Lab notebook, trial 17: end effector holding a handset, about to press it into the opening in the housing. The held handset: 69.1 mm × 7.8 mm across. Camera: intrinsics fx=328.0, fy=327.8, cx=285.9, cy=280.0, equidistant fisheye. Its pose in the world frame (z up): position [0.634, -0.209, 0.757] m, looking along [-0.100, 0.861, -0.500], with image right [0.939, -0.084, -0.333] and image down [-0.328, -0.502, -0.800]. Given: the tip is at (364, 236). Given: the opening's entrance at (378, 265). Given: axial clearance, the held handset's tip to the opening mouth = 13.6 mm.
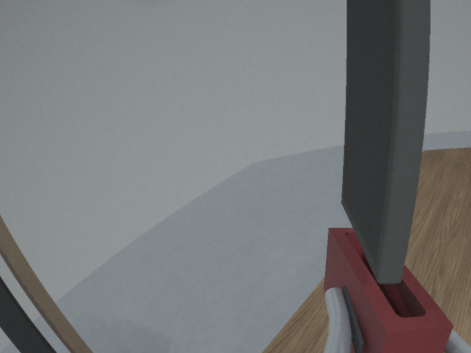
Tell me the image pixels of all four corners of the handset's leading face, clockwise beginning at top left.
(343, 205), (354, 206), (396, 284), (379, 284)

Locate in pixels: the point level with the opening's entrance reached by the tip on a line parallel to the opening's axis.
(360, 267)

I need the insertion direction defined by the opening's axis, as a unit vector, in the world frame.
[-0.35, 0.00, -0.94]

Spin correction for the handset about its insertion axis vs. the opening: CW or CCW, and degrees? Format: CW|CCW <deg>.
CCW 5

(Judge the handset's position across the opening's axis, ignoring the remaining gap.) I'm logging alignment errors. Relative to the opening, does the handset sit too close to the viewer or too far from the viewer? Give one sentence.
It sits too close to the viewer.

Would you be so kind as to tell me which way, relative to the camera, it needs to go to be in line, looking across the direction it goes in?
Away from the camera

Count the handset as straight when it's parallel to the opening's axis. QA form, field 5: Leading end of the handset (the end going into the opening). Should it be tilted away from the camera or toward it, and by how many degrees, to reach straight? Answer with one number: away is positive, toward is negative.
-3°

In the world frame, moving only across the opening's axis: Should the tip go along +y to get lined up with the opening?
yes

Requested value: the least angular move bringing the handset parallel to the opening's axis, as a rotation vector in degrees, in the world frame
[-3, 2, 1]

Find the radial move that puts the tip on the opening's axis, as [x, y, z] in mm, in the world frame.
[7.8, 1.5, -2.9]

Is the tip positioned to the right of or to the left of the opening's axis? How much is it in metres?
0.007 m left
